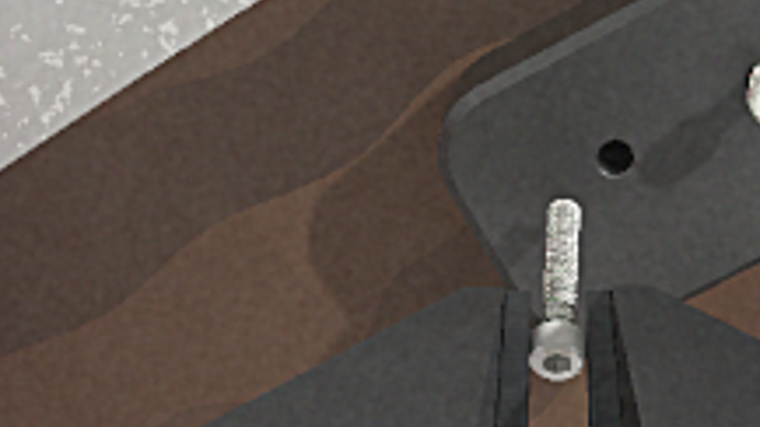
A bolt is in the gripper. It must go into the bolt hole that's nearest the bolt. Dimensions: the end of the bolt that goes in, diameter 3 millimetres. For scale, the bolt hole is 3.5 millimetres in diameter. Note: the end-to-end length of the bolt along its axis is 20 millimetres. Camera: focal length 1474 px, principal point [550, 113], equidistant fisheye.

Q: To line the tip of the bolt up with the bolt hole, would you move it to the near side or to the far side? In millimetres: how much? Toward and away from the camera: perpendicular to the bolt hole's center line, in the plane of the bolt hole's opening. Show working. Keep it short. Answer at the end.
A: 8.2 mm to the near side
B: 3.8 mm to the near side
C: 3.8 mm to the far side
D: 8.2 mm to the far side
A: Leading end at [564, 210], bolt hole at [615, 158]
Gap along the axis ≈ 2.9 mm
Pushed straight in, it lands at [563, 200]
Its miss has a component of 37.2 px to the far side
Scale that way ≈ 9.77 px/mm
Offset = 37.2 / 9.77 = 3.8 mm
Answer: B
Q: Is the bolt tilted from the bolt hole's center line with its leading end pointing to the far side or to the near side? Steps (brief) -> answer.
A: If it were straight, the bolt would be seen about 20° from end-on
It's seen about 41° from end-on
Its back end leans 41 - 20 = 21° to the far side, so its leading end points to the near side
Answer: Near side
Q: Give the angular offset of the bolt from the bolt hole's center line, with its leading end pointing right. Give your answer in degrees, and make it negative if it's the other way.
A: 4
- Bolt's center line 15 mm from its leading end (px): [559, 322]
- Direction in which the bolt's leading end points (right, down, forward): [0.04, -0.60, 0.80]
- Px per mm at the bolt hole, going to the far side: 9.9
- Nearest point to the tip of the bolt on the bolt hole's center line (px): [616, 168]
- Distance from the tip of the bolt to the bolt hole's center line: 6.5 mm
